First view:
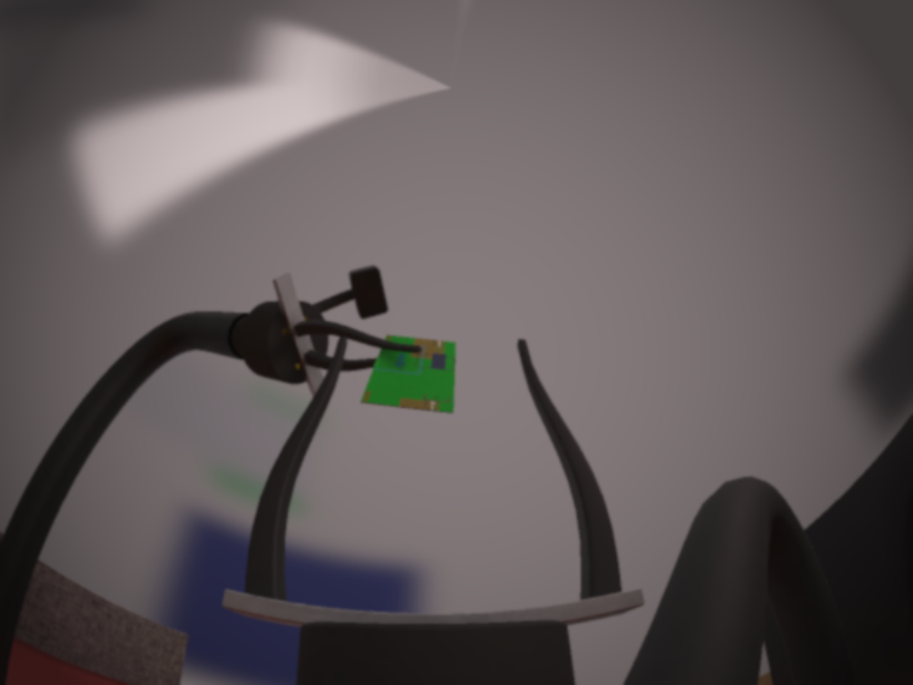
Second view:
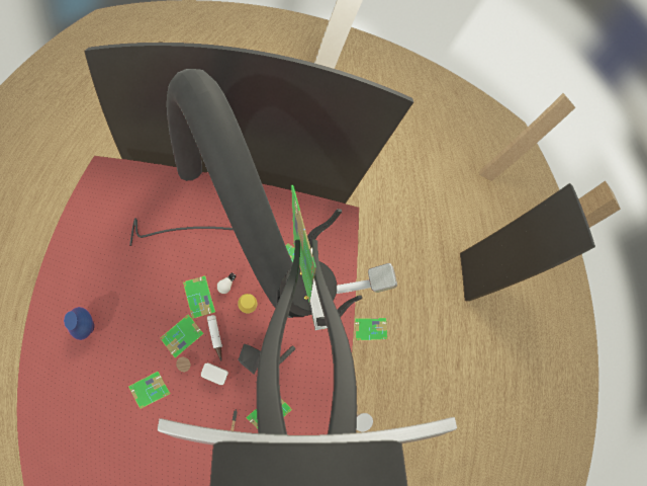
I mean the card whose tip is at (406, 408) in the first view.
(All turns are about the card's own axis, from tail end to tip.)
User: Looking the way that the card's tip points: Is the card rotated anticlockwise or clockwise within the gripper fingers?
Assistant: Anticlockwise
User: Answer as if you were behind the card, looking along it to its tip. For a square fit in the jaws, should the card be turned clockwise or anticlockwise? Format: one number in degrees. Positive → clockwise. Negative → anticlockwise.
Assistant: 15
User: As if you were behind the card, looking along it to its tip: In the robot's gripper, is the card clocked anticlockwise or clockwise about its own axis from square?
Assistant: Anticlockwise
